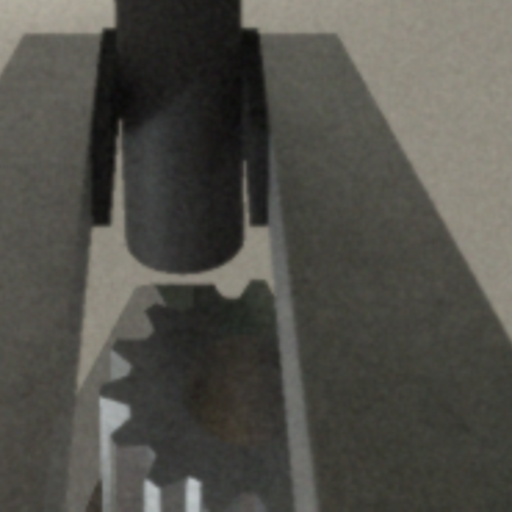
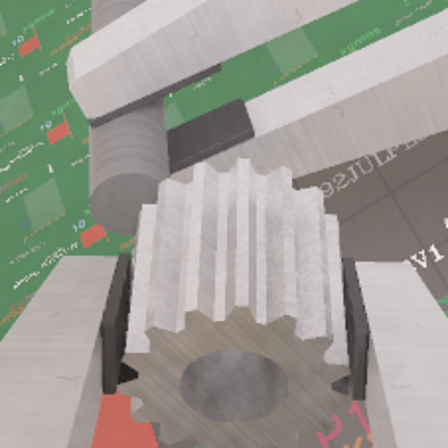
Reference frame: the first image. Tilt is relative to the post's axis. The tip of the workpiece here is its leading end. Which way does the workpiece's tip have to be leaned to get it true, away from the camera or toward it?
Away
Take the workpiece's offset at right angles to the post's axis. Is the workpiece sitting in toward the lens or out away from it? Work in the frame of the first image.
in
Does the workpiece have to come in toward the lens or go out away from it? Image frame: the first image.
out
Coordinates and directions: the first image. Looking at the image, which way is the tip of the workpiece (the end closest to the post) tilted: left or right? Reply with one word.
right
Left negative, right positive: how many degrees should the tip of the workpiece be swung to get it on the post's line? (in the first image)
-2°
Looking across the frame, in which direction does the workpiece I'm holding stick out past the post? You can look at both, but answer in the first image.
To the right.
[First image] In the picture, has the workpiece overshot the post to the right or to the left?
It has overshot to the right.
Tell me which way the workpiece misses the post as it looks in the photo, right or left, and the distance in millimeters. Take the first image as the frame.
Right, 5.6 millimeters
